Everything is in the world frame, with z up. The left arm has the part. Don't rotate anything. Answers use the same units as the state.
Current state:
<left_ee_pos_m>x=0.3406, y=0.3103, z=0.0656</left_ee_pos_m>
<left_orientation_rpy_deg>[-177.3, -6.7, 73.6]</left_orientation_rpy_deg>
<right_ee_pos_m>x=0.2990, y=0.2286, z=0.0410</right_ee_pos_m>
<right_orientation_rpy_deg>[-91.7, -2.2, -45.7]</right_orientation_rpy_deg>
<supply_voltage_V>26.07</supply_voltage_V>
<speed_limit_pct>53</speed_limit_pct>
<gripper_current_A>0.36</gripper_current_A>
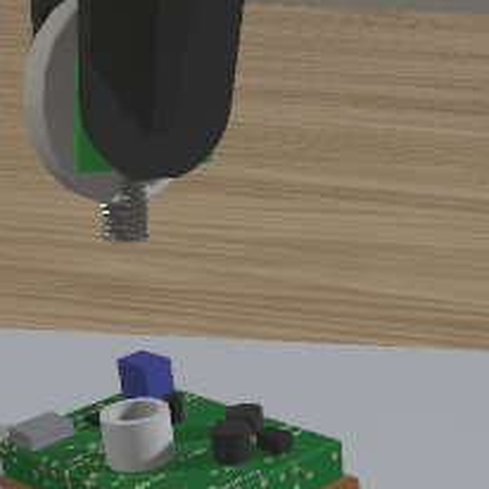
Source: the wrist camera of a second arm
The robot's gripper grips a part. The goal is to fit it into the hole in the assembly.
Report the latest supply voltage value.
26.07 V

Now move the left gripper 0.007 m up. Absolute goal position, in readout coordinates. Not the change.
x=0.3406, y=0.3103, z=0.0726
